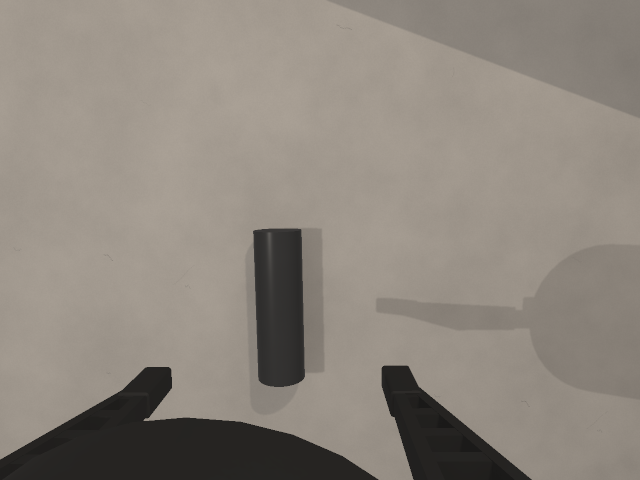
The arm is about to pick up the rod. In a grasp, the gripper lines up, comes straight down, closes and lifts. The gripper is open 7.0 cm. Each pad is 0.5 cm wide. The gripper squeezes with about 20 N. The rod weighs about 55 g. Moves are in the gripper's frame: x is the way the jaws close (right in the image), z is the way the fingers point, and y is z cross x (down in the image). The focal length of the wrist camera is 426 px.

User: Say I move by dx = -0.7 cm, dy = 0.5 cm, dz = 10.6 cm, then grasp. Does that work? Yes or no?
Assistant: No

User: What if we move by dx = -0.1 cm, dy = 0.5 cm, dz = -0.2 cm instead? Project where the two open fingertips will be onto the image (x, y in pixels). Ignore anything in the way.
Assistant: (168, 396) and (380, 395)

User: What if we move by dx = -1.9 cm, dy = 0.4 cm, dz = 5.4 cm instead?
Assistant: (172, 337) and (323, 336)

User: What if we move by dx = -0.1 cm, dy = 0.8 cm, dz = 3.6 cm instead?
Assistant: (200, 358) and (366, 357)

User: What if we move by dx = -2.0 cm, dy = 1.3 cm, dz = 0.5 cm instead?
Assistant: (121, 407) and (320, 405)
